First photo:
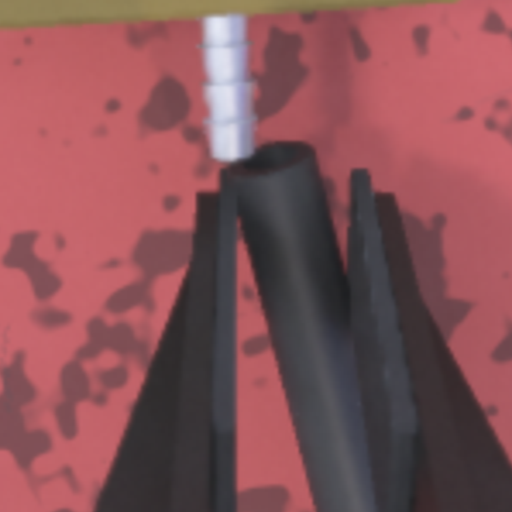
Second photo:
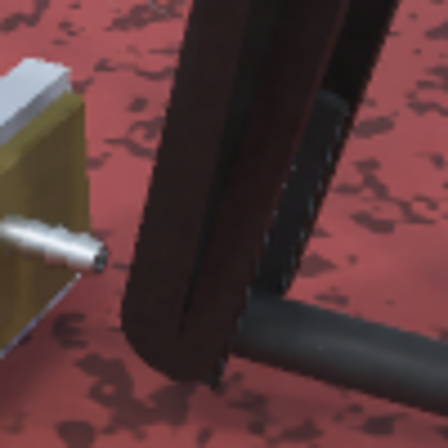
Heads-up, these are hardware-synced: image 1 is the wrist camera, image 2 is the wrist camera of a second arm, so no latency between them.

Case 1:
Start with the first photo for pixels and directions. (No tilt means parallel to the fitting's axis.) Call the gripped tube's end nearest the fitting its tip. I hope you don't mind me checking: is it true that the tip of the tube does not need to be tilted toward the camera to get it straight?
Yes
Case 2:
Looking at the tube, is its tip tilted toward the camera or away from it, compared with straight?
toward
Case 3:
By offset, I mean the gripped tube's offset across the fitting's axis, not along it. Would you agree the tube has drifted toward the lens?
No
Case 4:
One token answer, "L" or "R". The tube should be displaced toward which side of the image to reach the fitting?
L
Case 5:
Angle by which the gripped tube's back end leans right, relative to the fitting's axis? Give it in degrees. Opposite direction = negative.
10.6
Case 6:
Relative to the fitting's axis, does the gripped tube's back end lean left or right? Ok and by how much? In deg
Right, 10.6 deg
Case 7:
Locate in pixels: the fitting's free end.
(232, 154)
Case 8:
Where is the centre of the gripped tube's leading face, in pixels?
(269, 157)
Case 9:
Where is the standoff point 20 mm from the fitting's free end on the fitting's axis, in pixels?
(244, 359)
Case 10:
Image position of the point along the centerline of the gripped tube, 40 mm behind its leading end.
(359, 507)
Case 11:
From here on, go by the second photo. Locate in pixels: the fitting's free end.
(100, 260)
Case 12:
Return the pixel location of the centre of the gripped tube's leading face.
(130, 290)
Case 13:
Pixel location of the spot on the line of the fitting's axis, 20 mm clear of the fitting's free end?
(240, 303)
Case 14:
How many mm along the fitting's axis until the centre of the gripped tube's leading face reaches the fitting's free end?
2.1 mm
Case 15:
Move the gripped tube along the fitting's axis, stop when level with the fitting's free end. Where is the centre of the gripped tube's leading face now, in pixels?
(116, 285)
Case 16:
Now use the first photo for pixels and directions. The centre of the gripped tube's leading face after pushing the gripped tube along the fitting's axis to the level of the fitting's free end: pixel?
(268, 137)
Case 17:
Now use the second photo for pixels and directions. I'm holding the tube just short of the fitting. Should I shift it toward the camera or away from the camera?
I should shift it toward the camera.
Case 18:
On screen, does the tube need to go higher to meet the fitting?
Yes
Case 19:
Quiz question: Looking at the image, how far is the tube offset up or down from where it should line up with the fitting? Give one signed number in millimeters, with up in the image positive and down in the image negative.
-2.6 mm
